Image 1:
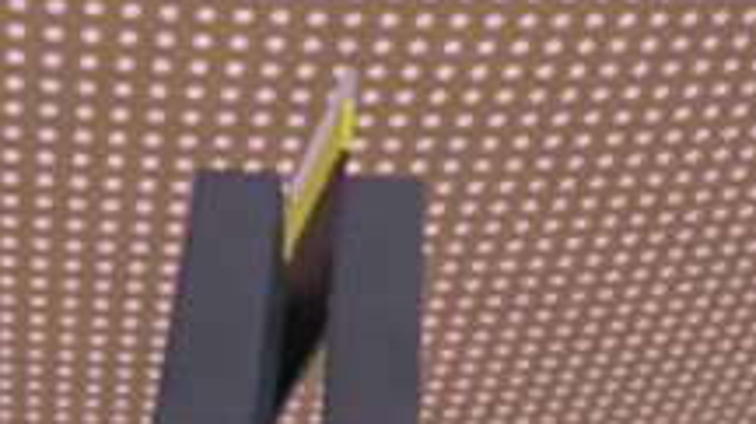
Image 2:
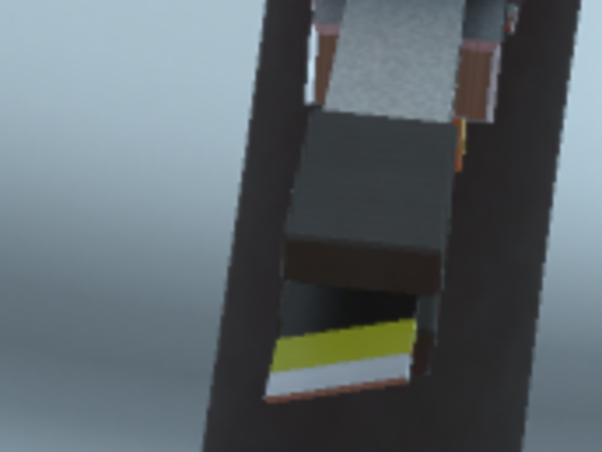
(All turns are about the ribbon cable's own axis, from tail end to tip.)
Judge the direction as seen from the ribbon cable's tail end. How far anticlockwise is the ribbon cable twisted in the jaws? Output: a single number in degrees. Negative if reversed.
-18
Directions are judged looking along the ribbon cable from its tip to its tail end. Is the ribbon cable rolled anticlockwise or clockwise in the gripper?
anticlockwise
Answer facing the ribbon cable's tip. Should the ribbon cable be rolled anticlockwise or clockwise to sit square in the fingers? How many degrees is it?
18 deg clockwise
